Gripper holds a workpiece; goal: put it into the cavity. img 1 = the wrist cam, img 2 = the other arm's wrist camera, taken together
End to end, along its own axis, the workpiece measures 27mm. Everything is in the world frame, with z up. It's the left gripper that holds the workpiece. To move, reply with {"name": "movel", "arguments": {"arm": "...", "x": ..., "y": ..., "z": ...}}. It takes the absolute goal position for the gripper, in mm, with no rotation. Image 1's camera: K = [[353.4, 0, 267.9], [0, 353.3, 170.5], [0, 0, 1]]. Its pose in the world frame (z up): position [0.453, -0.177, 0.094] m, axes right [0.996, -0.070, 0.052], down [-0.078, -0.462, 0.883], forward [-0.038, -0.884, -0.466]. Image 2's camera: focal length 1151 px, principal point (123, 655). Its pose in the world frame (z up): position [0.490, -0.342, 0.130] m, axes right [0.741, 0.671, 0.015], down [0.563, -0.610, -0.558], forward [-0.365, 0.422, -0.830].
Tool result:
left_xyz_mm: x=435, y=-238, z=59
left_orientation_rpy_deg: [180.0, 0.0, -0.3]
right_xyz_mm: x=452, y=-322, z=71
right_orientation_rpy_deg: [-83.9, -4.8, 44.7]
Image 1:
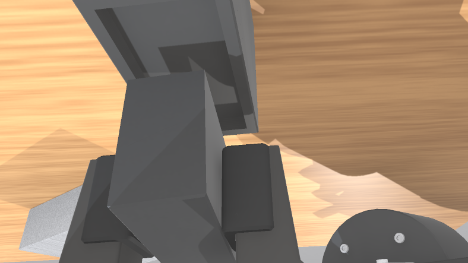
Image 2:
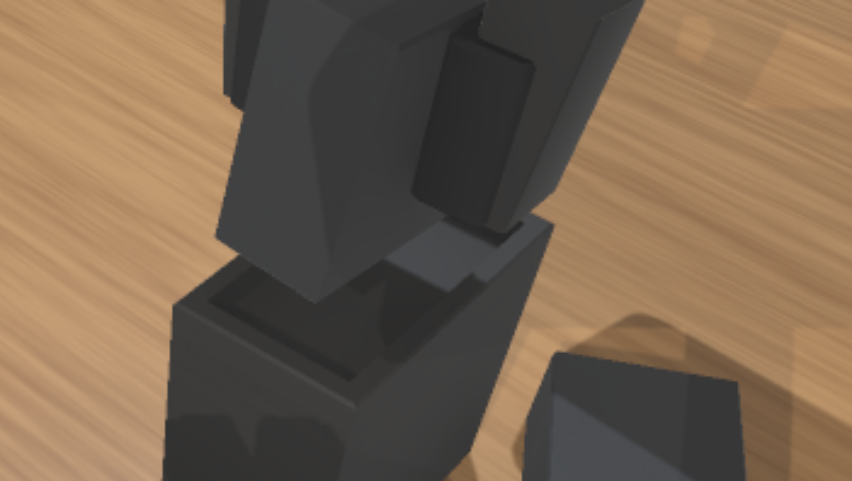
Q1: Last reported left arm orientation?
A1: [180.0, 0.0, -0.3]
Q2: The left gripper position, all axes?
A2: x=435, y=-238, z=59
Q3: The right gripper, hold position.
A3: {"name": "movel", "arguments": {"arm": "right", "x": 452, "y": -322, "z": 71}}
